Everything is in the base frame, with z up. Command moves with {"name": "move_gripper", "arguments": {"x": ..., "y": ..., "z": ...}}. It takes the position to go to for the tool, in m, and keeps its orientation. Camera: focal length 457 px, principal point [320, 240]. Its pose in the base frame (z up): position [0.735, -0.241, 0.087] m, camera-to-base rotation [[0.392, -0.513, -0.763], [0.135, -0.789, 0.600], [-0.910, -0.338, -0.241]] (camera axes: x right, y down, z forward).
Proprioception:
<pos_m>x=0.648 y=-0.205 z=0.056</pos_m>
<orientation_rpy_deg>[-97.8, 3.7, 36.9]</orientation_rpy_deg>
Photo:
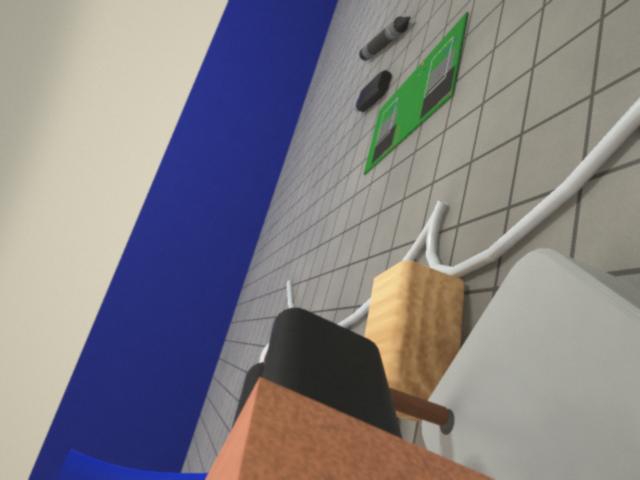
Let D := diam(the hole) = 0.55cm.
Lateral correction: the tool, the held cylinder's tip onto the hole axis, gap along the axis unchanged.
{"name": "move_gripper", "arguments": {"x": 0.649, "y": -0.206, "z": 0.056}}
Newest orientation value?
[-97.8, 3.7, 36.9]
